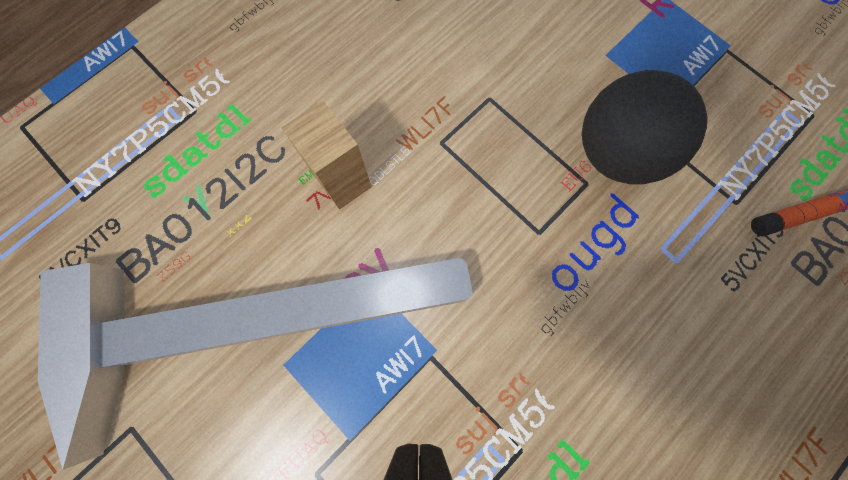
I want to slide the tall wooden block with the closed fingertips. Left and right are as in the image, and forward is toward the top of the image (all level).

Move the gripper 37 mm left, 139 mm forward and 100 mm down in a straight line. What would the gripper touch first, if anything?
The tall wooden block
